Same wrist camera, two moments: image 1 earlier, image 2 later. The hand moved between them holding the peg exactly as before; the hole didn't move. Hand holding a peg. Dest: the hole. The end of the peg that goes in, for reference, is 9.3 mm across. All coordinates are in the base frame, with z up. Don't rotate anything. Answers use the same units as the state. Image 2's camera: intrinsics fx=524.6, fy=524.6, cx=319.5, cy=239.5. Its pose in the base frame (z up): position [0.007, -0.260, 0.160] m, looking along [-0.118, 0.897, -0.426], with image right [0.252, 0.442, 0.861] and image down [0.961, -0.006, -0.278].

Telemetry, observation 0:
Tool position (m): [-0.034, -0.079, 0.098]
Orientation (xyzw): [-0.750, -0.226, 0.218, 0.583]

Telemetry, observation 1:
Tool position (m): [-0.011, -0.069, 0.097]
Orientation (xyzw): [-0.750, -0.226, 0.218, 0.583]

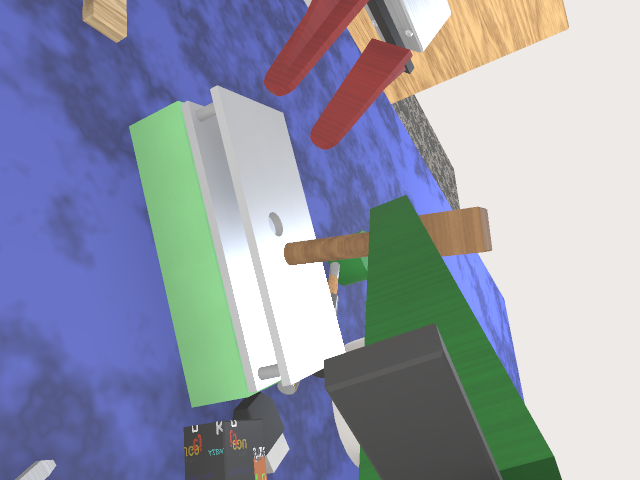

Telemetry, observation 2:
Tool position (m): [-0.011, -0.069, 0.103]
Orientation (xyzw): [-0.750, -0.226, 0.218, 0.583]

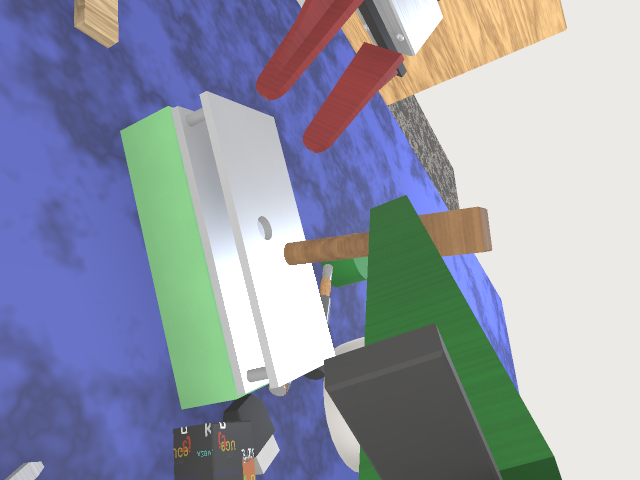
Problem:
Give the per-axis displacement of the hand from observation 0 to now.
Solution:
[0.023, 0.010, 0.005]
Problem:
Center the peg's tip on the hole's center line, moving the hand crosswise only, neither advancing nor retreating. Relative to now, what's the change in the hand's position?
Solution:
[-0.014, -0.001, 0.000]
